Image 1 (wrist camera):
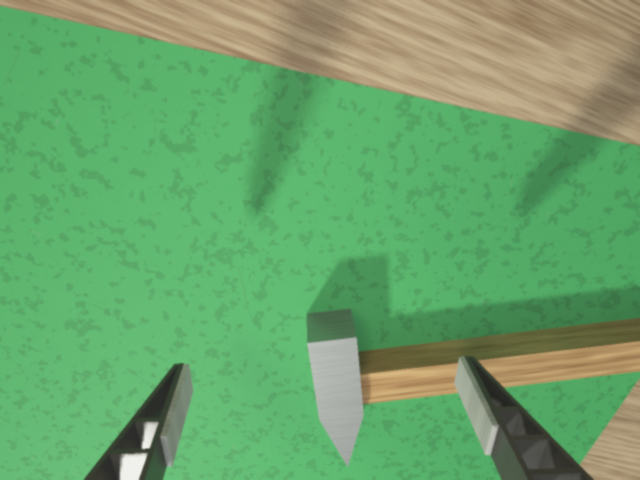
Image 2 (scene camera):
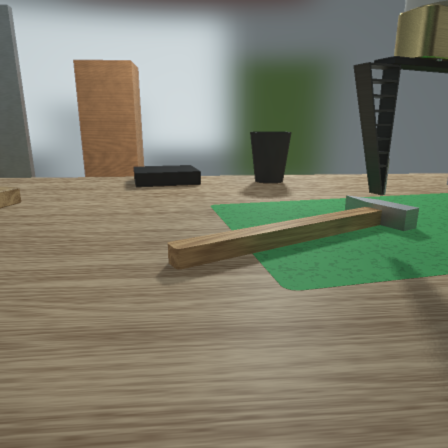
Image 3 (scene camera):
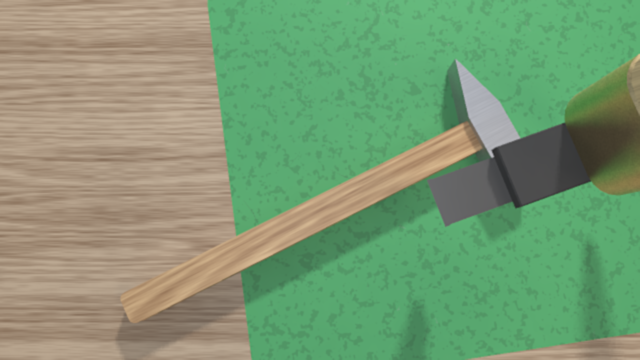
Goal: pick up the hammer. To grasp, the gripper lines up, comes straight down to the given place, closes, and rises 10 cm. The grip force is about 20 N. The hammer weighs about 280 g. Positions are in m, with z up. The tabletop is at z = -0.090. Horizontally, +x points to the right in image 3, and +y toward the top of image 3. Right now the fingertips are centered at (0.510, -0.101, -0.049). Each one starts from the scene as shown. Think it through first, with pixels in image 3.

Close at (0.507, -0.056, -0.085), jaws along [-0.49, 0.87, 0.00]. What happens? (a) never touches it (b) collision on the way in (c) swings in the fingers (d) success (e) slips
Open fingertips: (468, 41) and (556, 179)
Their height above the table: 0.005 m
Way in: clear.
Between the pads: nothing. They close 0.004 m to the side of it.
Answer: a

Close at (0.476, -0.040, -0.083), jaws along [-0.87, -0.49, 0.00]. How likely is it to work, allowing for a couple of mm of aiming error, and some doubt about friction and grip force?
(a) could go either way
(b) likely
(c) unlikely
Open fingertips: (392, 122) and (531, 46)
Their height above the table: 0.007 m
Way in: clear.
The fingers overlap it by 0.014 m from their tips.
Width at the pads: 0.011 m
Once gripped, the pads press on it about 15° from head-on.
Weight: about 280 g
Center of mass: (461, 146), 0.040 m horizontally from the middle of where it's gripped
The pads can hold that.
Answer: b
